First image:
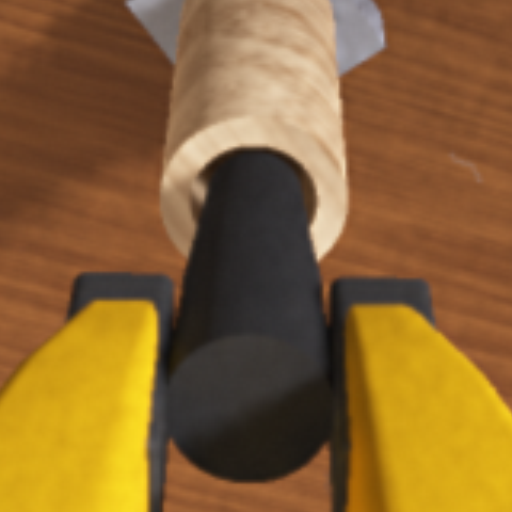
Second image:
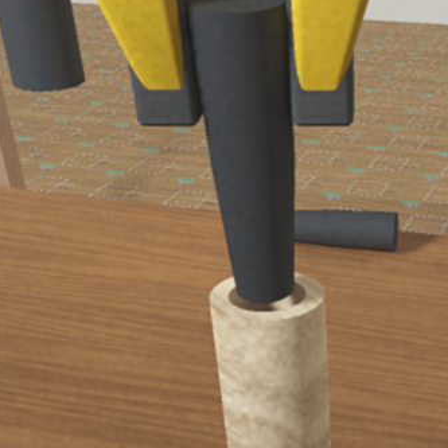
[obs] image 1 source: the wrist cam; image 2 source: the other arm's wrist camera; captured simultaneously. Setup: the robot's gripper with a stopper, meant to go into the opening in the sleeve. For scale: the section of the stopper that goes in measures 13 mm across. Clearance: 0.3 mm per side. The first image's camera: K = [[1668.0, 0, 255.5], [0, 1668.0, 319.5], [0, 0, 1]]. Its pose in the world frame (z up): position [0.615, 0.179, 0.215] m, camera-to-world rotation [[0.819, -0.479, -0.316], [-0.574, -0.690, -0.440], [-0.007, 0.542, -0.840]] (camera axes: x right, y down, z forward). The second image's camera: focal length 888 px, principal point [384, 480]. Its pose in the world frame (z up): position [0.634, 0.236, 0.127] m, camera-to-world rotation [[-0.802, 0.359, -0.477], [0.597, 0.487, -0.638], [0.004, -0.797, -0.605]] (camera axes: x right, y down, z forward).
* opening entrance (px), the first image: [253, 202]
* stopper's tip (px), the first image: [254, 196]
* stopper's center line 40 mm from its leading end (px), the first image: [250, 379]
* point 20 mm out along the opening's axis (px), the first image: [252, 302]
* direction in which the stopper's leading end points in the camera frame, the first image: [0.01, -0.45, 0.89]
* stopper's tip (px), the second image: [265, 288]
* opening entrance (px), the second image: [267, 294]
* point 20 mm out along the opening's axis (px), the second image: [257, 179]
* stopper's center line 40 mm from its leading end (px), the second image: [241, 38]
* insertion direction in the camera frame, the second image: [0.00, 0.80, 0.60]
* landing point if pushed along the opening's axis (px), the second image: [266, 299]
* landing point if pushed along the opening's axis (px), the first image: [254, 186]

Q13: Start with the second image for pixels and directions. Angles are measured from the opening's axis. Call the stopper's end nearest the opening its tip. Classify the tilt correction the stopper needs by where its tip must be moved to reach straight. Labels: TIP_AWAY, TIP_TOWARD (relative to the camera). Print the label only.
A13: TIP_TOWARD

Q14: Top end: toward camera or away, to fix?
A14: away

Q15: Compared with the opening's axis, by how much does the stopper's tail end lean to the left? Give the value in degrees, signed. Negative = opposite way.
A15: 1

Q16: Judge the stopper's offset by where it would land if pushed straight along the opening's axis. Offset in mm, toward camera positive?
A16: 1.9 mm

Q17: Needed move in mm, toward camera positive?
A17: -1.9 mm

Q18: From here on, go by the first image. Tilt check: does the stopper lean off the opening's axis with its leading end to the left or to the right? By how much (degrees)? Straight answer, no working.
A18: 0°

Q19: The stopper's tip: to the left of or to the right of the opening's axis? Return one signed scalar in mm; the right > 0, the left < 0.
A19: 0.0
